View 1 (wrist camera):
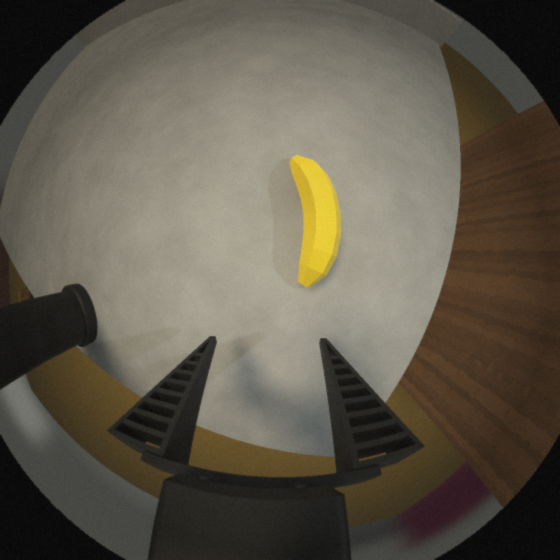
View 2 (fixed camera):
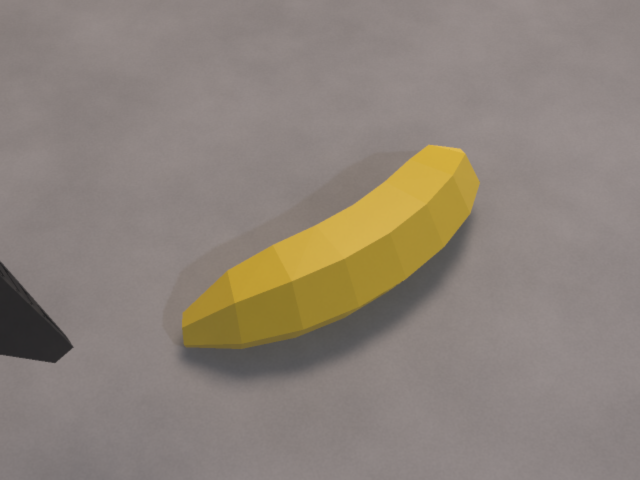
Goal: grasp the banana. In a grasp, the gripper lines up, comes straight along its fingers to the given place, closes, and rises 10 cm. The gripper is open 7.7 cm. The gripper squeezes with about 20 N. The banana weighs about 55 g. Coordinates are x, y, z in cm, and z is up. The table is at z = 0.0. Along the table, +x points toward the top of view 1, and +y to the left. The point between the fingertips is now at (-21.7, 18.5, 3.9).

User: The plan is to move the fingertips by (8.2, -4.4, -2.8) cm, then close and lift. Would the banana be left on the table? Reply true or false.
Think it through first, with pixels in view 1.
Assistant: Open fingertips: (275, 231) and (364, 234)
Their height above the table: 1.1 cm
Way in: clear.
The fingers overlap it by 1.8 cm from their tips.
Width at the pads: 3.1 cm
Once gripped, the pads press on it head-on.
Weight: about 55 g
Center of mass: (317, 215)
The pads can hold that.
Answer: false
